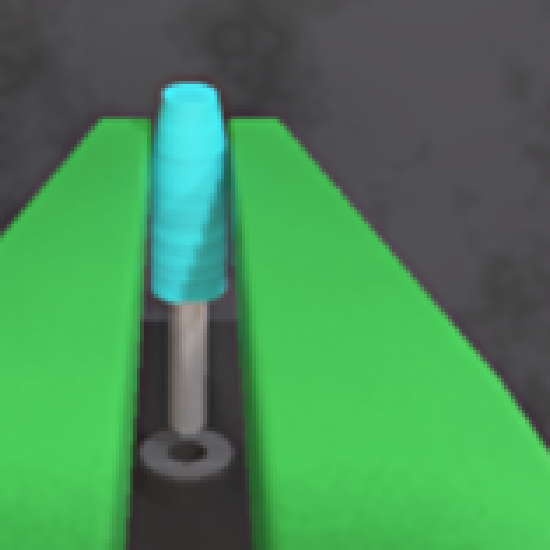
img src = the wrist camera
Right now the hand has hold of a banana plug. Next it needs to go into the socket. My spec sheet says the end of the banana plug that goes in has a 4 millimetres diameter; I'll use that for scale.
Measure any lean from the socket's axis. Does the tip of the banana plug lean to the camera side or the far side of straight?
It leans to the far side, by 4.4°.
